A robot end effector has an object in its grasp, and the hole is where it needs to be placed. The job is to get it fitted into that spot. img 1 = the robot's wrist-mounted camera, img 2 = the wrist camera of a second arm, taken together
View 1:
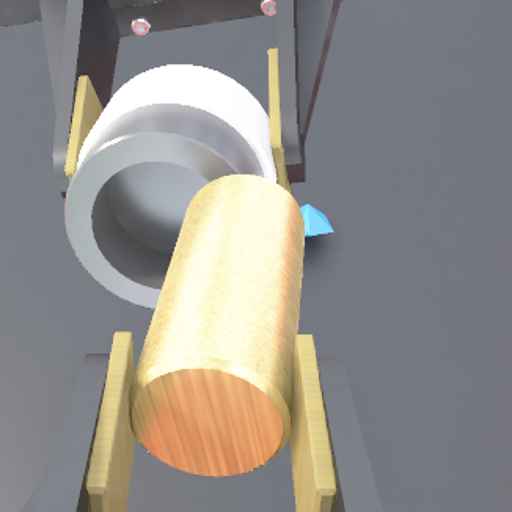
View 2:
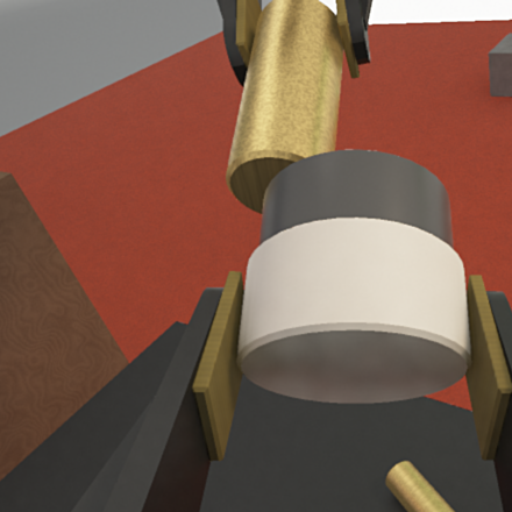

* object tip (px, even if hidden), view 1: (245, 226)
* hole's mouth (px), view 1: (162, 229)
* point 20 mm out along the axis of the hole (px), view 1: (141, 290)
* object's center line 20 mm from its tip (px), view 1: (231, 295)
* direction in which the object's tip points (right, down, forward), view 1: [0.11, -0.62, 0.78]
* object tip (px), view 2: (278, 190)
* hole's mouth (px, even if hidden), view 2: (357, 209)
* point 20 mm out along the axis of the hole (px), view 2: (358, 129)
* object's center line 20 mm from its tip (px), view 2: (289, 115)
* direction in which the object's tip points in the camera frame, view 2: [-0.02, 0.86, -0.50]
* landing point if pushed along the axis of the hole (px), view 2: (277, 205)
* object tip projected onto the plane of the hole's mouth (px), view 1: (246, 216)
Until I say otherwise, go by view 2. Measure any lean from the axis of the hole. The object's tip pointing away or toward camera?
toward
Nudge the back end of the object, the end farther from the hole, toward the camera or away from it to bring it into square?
Toward the camera
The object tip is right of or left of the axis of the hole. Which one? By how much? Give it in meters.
0.0151 m left
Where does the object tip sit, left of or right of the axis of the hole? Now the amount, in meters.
0.0151 m left
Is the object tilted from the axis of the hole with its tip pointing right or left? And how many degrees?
2 deg left
